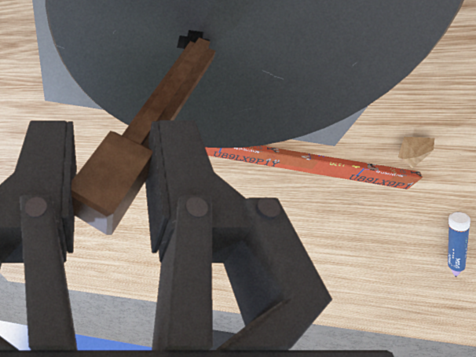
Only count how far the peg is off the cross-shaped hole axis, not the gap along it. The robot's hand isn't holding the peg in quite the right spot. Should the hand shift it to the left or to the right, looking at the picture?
It should shift it to the left.
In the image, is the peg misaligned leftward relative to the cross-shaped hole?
No
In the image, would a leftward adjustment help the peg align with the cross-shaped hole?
Yes
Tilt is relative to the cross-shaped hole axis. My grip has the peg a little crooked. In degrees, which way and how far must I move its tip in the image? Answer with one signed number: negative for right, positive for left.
21°
